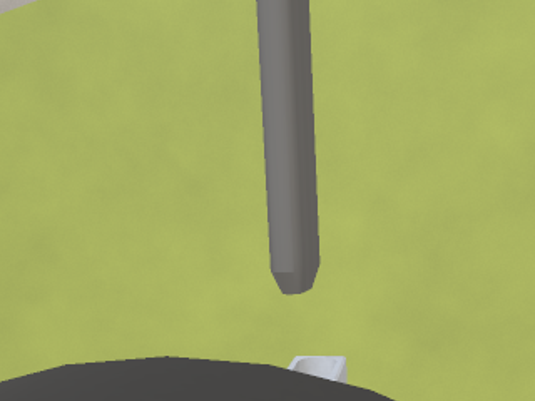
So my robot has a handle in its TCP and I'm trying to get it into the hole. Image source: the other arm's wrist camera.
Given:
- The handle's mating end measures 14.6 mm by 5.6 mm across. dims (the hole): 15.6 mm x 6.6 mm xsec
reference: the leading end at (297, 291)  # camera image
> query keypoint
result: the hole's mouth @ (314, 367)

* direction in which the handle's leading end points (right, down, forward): [0.02, 0.98, 0.21]
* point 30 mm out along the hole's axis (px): (309, 183)
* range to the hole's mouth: 15.0 cm
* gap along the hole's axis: 11.9 mm
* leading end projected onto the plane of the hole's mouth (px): (299, 359)
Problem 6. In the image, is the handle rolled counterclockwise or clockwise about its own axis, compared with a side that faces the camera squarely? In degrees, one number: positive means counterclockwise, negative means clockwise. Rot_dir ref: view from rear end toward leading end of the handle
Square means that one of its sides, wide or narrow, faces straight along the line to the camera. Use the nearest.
-17
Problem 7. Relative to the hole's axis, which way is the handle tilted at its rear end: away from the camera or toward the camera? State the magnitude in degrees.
away, 1°
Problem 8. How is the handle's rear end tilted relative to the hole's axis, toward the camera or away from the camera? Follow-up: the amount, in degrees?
away, 1°
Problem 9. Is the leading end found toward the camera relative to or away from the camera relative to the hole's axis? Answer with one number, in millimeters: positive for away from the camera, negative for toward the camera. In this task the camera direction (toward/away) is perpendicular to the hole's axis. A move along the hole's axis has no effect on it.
6.1
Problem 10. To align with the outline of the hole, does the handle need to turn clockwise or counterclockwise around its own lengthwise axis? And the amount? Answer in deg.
counterclockwise, 9°
